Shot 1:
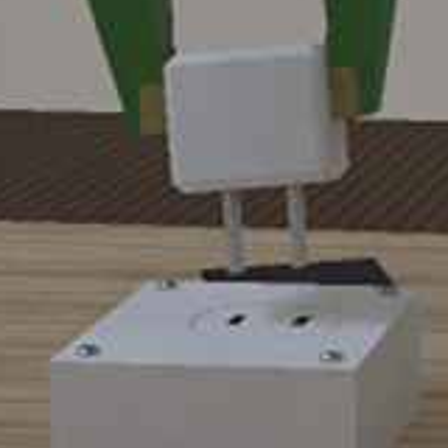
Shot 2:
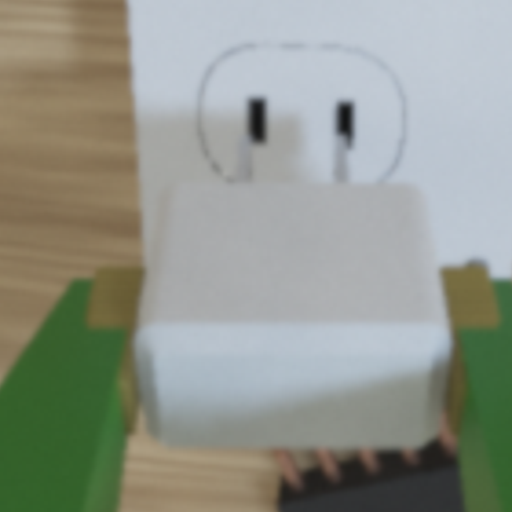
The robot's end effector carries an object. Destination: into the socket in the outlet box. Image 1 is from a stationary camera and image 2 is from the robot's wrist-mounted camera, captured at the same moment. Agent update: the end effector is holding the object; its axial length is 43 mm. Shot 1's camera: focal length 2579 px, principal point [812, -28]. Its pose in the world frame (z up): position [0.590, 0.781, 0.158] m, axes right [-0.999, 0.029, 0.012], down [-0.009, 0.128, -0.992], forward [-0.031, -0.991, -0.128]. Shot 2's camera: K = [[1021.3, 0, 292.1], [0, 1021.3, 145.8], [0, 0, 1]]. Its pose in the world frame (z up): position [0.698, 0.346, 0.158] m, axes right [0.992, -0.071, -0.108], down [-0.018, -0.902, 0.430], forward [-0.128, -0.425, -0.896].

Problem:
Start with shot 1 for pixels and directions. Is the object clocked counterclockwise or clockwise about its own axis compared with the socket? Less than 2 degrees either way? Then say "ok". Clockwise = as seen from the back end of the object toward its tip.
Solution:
ok
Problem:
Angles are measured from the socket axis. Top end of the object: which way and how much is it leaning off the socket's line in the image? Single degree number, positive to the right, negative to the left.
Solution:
-3°
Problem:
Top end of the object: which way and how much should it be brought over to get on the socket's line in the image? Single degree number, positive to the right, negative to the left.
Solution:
3°
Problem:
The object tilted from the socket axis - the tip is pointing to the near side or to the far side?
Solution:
near side
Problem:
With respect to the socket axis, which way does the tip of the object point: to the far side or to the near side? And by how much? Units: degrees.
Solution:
11 degrees to the near side
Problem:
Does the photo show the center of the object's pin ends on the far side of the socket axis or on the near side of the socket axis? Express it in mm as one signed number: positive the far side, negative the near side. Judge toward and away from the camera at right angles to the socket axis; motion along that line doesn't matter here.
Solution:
-0.1
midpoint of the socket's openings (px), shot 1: [269, 320]
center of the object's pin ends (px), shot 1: [268, 269]
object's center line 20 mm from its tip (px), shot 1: [261, 167]
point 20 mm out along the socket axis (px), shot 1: [267, 220]
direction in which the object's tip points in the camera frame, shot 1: [0.09, 1.00, -0.05]
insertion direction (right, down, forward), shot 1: [-0.01, 0.99, 0.13]
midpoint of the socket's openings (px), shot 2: [300, 122]
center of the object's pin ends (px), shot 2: [292, 152]
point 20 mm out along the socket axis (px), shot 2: [284, 187]
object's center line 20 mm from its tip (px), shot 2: [292, 251]
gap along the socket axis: 10.1 mm
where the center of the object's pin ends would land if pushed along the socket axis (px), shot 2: [300, 122]
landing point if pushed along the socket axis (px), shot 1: [269, 320]
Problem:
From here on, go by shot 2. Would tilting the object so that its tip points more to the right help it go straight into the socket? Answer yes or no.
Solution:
yes
